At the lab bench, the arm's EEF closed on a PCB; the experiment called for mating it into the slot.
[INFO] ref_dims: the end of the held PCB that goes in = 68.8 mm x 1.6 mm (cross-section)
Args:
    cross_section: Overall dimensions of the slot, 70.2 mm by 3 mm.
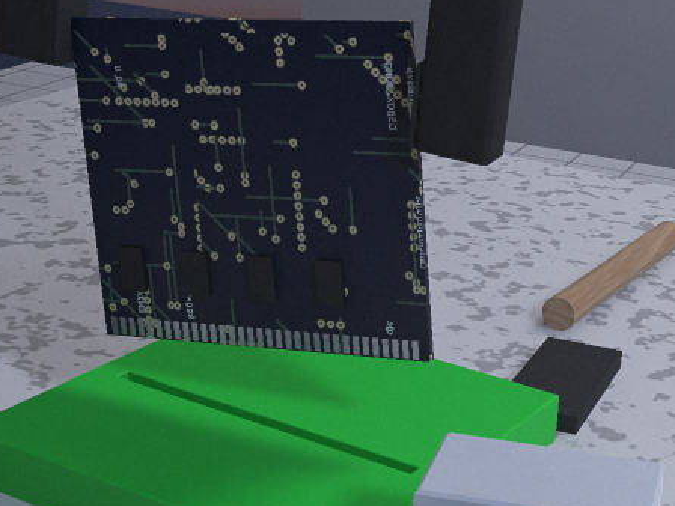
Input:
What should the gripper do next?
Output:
Swing the PCB's tail end 6° to the right and 4° toward the viewer, pivoting on its leading end. Twist it 9° clockwise, as seen from its tail end. Then push it straight in.

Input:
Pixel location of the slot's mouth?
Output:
[261, 419]

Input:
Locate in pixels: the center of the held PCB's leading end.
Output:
[265, 347]

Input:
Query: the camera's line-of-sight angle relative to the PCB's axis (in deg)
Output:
70°

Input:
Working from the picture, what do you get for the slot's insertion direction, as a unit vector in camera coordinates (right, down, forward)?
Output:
[-0.08, 0.95, 0.30]

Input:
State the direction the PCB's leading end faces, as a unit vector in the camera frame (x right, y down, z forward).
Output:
[0.03, 0.97, 0.26]

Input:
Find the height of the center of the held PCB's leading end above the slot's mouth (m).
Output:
0.0155 m

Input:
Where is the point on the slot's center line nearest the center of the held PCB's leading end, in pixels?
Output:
[263, 346]

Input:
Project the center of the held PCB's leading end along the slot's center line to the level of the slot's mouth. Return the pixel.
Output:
[263, 420]

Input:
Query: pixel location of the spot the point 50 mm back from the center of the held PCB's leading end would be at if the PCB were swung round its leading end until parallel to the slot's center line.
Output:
[271, 91]
